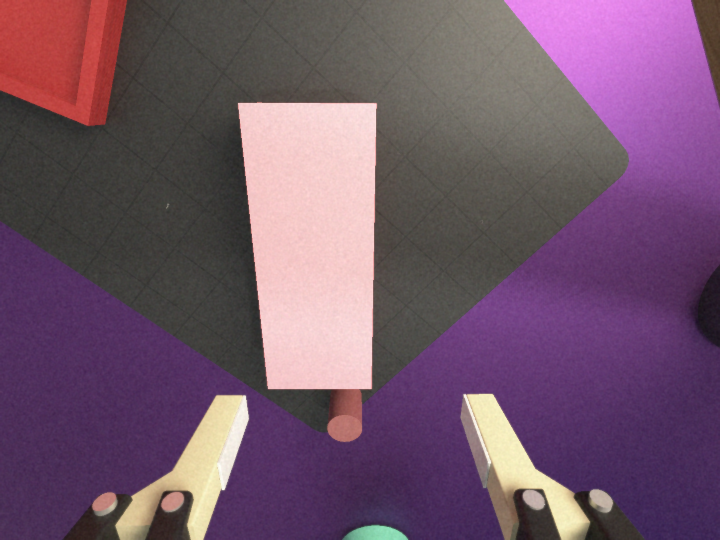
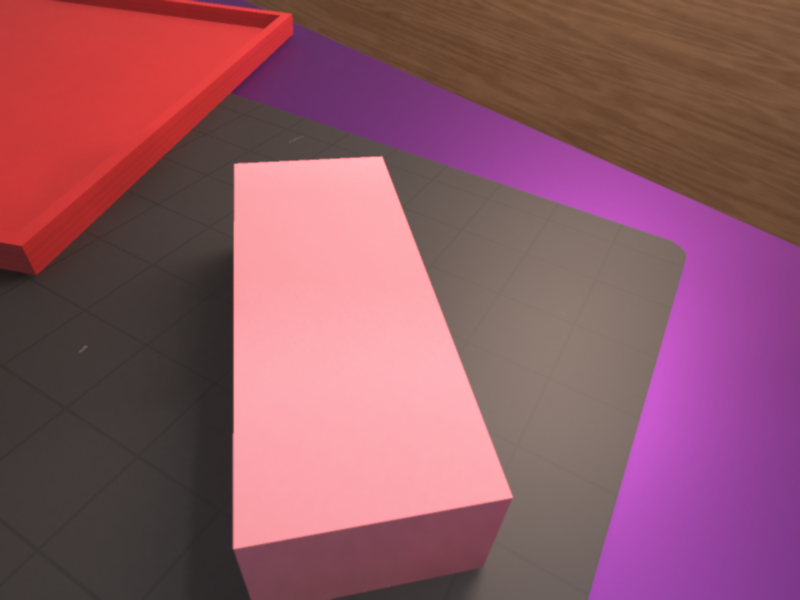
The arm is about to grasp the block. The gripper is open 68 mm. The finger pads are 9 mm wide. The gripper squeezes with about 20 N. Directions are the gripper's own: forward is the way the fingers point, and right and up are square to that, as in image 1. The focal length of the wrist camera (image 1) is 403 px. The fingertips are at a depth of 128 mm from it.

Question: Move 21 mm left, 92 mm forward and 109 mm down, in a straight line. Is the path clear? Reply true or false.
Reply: true
